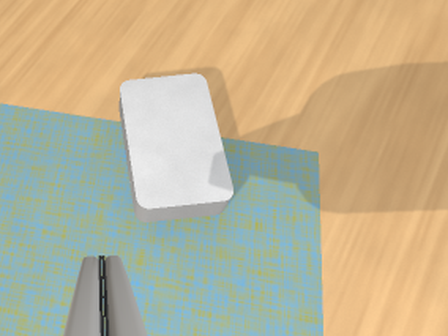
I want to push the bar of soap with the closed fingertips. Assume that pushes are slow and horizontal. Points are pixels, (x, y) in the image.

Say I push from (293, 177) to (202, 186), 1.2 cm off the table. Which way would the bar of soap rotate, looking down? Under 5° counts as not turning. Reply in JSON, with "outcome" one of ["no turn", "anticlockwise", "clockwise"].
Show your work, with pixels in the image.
In the image, it goes mostly left.
The center of mass is at (171, 145).
The push's line passes below the center of mass.
Pushing left, below the center of mass, turns it clockwise.
Answer: {"outcome": "clockwise"}
